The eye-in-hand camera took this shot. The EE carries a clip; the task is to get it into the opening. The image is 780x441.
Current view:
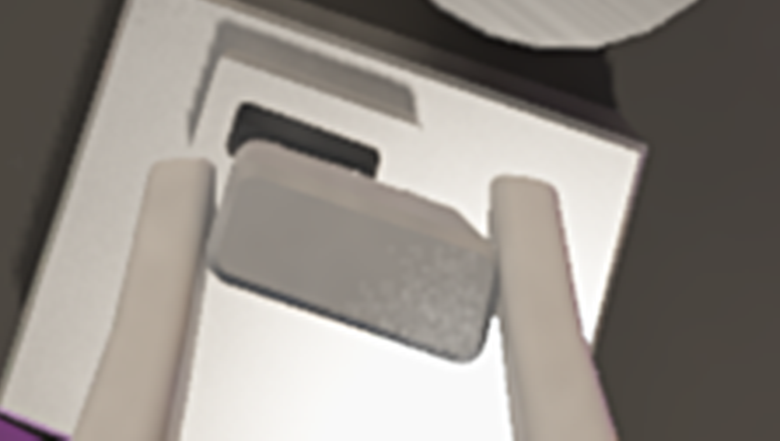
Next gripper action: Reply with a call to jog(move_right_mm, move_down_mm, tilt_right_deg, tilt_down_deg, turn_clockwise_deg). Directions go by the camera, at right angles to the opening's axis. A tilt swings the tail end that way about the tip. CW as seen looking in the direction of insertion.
jog(-5.2, 3.0, -4, 9, 1)
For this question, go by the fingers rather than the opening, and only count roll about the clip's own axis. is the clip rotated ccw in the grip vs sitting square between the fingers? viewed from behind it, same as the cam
no
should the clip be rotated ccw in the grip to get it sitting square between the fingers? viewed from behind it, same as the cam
yes
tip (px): (335,198)
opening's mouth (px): (303,152)
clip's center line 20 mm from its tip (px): (344,226)
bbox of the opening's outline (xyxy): [221, 97, 385, 208]
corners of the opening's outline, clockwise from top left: (239,97), (385,150), (368,208), (221,154)
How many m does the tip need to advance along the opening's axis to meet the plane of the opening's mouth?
Hard to tell from nearly end-on: roughly 0.0150 to 0.0340 m. A side view would help.
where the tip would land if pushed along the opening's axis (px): (342,128)
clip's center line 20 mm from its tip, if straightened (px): (328,263)
